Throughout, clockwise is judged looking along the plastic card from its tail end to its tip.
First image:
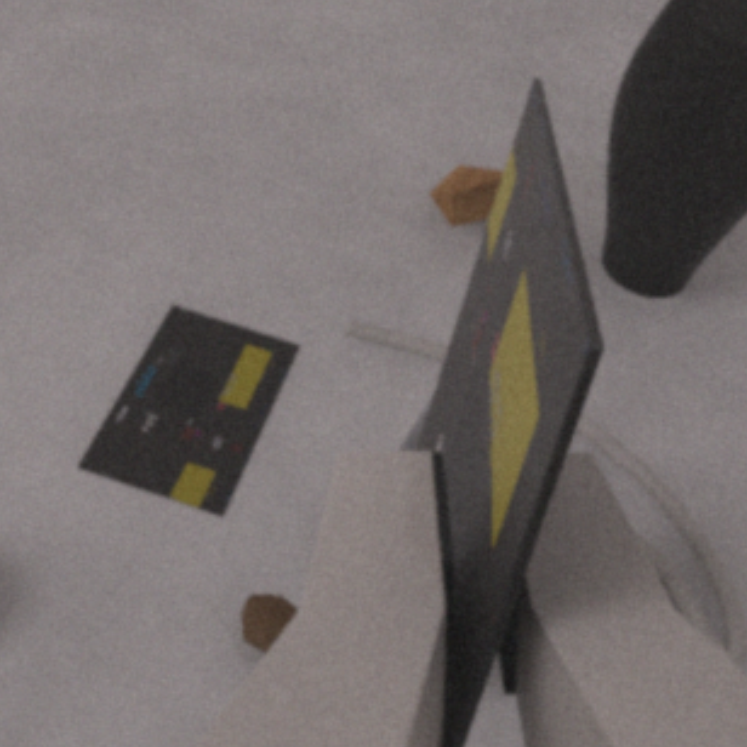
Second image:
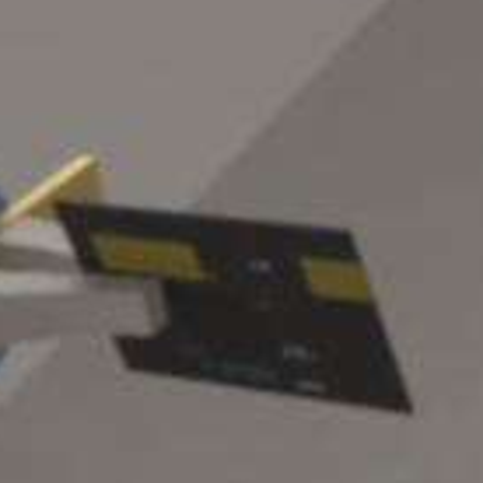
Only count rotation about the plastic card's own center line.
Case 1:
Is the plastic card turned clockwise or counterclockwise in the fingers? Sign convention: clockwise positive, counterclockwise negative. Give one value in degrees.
15
